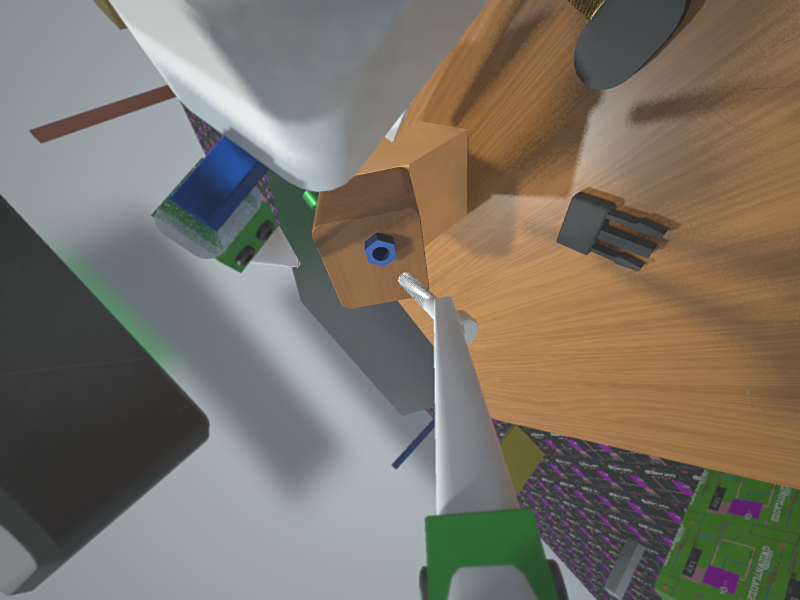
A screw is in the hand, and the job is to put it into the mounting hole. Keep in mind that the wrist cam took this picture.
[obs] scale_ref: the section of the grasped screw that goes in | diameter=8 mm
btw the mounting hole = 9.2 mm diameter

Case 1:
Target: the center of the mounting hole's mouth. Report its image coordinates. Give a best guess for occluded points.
(381, 253)

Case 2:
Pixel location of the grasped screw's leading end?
(405, 278)

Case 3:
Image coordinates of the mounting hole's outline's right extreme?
(389, 252)

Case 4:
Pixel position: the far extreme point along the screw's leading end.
(406, 284)

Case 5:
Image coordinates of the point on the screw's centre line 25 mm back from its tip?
(427, 300)

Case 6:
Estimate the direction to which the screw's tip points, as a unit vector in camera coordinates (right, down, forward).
[-0.39, -0.46, 0.80]

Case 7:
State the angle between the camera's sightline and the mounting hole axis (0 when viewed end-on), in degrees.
38°

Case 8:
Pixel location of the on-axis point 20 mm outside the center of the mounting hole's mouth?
(383, 279)

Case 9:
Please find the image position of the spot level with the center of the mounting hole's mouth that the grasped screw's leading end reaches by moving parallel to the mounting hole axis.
(403, 264)

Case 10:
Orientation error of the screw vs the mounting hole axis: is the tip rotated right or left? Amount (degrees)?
Left, 20°

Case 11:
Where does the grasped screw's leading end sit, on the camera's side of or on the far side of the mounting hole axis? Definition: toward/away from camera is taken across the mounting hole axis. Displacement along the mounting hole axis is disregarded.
Far side

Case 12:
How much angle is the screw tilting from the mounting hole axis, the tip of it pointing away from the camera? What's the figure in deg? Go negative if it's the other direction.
+14
